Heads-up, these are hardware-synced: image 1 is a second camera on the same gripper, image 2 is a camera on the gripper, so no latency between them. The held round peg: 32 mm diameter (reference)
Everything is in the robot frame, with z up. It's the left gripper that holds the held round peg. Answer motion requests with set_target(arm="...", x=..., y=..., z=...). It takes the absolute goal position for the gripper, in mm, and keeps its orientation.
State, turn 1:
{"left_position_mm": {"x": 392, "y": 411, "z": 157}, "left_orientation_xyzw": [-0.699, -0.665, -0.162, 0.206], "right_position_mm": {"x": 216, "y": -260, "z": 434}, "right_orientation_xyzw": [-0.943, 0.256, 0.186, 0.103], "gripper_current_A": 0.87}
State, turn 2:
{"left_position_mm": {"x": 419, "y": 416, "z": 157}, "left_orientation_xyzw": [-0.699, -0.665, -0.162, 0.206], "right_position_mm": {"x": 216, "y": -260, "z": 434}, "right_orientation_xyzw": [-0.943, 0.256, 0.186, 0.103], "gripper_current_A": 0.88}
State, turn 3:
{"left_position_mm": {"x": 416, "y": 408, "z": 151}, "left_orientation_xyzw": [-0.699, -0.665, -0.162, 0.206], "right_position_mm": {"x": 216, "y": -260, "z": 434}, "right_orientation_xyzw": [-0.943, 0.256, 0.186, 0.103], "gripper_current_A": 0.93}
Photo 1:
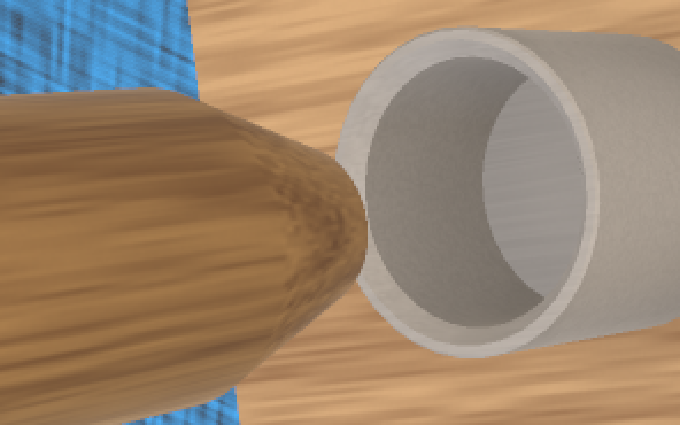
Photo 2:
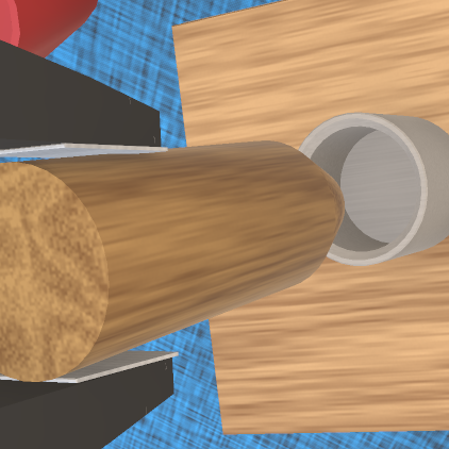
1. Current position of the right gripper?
{"x": 216, "y": -260, "z": 434}

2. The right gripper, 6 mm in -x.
set_target(arm="right", x=210, y=-260, z=434)

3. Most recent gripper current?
0.93 A
